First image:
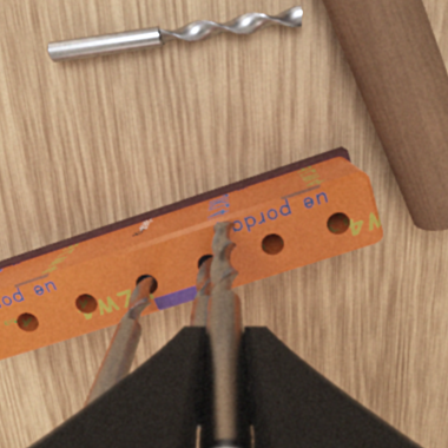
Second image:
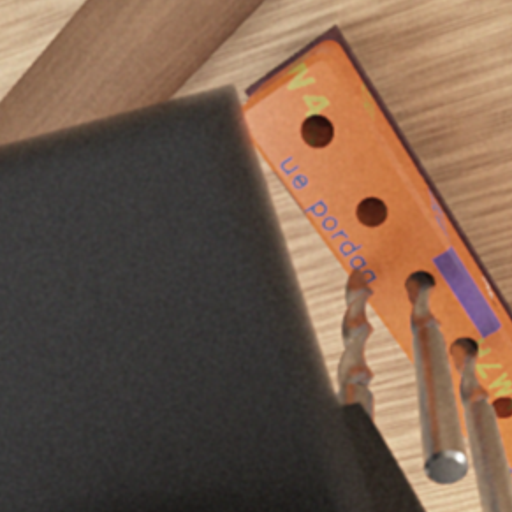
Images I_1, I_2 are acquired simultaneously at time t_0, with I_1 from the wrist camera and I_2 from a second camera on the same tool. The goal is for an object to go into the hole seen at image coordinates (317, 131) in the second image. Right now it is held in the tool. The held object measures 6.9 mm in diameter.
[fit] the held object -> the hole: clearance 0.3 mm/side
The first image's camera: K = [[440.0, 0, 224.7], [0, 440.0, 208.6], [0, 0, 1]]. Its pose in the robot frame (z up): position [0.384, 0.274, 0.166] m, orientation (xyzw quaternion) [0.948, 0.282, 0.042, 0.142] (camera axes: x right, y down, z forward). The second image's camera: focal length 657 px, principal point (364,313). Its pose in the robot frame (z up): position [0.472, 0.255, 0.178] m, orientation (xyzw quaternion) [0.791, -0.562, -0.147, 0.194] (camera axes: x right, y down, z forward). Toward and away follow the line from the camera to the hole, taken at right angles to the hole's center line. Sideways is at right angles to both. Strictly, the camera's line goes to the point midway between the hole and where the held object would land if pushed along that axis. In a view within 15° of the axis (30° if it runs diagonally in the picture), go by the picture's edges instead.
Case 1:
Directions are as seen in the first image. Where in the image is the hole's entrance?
(338,223)
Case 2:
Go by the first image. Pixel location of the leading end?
(224,225)
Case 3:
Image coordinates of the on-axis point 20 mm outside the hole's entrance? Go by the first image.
(356,247)
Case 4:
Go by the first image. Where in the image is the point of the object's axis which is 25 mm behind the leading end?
(224,258)
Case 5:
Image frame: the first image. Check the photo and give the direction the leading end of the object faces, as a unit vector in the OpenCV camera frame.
[0.00, -0.29, 0.96]
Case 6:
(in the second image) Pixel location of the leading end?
(360,280)
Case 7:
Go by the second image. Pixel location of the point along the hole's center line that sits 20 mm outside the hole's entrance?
(309,155)
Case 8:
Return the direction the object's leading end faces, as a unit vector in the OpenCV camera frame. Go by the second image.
[0.01, -0.47, 0.88]
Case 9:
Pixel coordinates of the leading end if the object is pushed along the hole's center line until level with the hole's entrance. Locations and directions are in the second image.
(360,278)
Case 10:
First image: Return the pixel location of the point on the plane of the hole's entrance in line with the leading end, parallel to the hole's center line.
(224,224)
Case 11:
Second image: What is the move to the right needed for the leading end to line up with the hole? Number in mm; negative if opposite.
-14.3
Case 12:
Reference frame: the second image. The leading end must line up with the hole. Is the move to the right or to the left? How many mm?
14.3 mm left
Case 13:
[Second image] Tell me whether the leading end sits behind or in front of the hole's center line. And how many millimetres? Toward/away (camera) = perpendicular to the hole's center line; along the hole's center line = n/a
32.8 mm behind
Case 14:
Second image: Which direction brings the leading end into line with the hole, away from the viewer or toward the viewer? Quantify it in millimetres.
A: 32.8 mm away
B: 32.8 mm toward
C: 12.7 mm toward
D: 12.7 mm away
B
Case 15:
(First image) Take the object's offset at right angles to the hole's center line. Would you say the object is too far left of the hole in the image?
Yes
